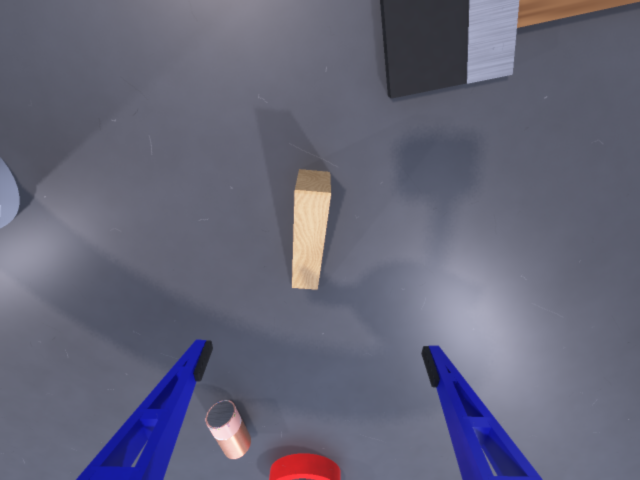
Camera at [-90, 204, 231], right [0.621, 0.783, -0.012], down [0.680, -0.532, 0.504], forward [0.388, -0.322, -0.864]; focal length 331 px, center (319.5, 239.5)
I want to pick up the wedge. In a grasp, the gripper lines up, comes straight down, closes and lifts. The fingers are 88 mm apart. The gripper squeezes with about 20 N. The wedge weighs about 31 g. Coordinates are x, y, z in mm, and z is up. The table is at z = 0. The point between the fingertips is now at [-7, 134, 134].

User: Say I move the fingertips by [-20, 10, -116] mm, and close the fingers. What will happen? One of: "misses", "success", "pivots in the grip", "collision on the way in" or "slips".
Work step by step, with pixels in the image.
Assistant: Open fingertips: [250, 191] and [377, 194]
Their height above the table: 17 mm
Way in: clear.
The fingers overlap it by 21 mm from their tips.
Width at the pads: 22 mm
Once gripped, the pads press on it head-on.
Weight: about 31 g
Center of mass: [310, 225], 27 mm horizontally from the middle of where it's gripped
The pads can hold that.
Answer: success

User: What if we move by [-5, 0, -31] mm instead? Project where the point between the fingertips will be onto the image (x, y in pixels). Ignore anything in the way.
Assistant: [312, 292]

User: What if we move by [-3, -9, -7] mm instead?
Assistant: [296, 339]
